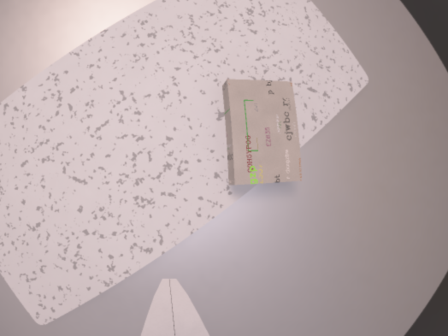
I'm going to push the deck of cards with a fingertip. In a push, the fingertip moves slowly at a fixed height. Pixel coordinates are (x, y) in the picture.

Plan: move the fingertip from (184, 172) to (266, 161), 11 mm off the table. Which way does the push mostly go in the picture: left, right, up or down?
right

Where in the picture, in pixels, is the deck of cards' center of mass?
(262, 131)

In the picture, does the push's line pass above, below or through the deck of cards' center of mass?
Below it

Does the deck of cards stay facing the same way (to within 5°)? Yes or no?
No
